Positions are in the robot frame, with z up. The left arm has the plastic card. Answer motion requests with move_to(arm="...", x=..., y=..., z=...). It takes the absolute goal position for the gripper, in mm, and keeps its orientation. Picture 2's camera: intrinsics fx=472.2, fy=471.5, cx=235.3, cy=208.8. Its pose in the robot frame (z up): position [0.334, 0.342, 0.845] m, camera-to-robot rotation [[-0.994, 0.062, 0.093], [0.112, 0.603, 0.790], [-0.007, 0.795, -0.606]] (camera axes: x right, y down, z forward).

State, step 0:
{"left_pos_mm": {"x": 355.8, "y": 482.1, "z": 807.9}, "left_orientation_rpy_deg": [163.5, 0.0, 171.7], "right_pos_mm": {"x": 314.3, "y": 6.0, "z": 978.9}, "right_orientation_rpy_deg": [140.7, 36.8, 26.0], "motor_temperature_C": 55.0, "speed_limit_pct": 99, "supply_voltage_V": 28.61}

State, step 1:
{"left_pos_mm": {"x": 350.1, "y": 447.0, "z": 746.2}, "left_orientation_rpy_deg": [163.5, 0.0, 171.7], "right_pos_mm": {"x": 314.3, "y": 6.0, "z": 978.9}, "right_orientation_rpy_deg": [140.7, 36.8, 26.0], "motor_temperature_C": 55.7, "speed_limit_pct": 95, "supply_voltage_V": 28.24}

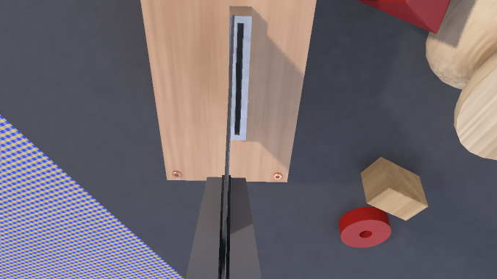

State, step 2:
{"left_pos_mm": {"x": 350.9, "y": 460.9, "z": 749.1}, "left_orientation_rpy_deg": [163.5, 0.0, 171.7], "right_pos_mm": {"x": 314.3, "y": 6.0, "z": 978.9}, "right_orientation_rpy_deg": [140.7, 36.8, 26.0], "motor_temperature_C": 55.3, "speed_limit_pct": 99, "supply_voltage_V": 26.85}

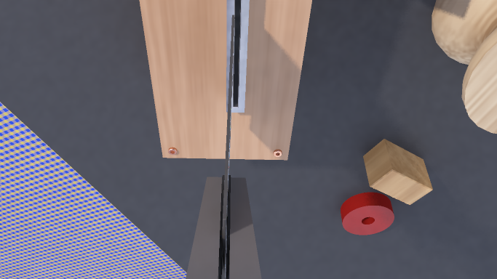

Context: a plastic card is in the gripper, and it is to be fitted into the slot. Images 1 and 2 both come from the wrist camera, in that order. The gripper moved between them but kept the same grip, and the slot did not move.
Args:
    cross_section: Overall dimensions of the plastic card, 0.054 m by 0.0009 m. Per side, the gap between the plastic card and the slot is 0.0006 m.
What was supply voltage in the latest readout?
26.85 V
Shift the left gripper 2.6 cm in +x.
move_to(arm="left", x=376.9, y=460.9, z=749.1)
